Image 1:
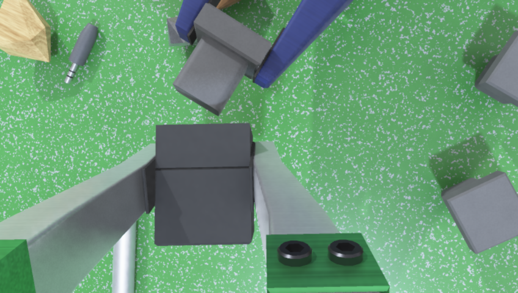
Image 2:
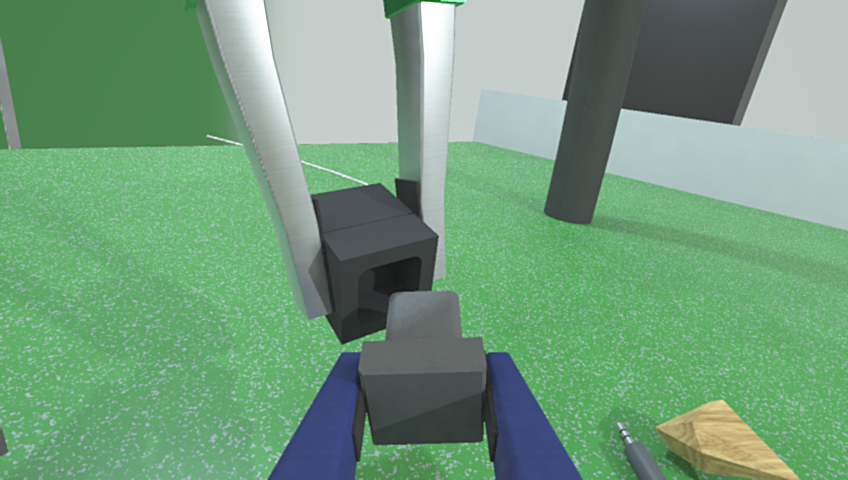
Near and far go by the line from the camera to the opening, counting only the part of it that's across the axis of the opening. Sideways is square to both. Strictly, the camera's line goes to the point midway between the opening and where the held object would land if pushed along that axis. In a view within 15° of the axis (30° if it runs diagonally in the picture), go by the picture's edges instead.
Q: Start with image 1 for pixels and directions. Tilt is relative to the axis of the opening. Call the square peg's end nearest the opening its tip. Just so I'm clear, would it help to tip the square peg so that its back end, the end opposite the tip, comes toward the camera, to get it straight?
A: No
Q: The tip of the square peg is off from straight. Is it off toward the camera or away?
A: away
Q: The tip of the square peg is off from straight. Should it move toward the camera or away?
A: toward
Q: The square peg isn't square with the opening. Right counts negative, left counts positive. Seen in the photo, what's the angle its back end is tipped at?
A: -31°
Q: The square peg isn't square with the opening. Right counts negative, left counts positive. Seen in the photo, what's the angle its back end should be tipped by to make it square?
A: 31°
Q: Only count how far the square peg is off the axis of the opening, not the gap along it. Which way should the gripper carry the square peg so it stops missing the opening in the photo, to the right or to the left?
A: It should carry it to the right.
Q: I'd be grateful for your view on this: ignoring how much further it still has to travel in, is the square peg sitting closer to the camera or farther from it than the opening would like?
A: farther
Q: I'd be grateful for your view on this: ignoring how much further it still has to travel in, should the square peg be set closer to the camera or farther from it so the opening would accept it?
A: closer
